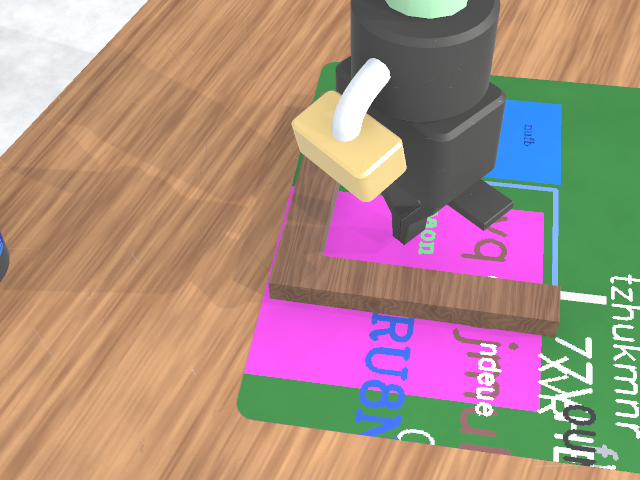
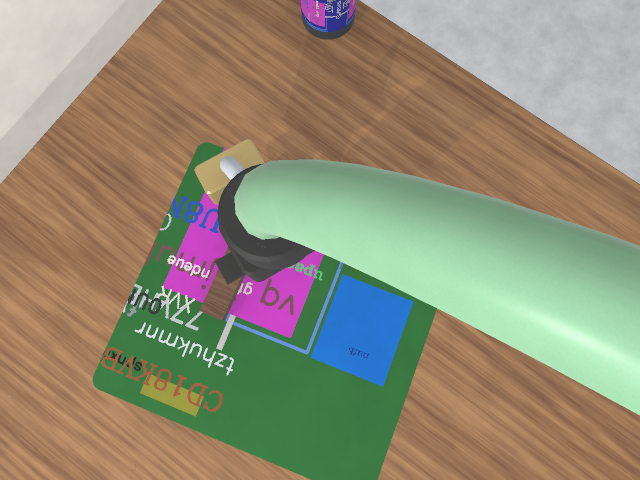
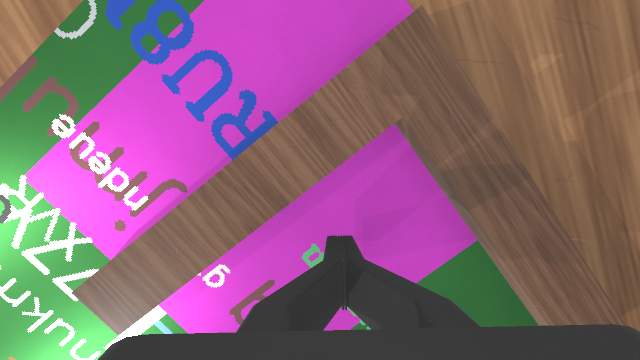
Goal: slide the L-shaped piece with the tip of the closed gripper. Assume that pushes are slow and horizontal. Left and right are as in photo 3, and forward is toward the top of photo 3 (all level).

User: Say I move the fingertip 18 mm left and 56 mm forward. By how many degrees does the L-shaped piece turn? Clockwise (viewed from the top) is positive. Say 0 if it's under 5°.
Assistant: 11
